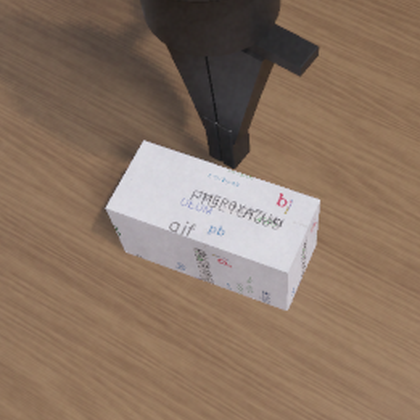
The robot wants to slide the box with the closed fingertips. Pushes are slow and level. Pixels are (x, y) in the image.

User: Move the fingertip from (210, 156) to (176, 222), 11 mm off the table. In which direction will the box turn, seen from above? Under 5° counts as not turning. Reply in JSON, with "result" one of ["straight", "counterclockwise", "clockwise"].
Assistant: {"result": "counterclockwise"}
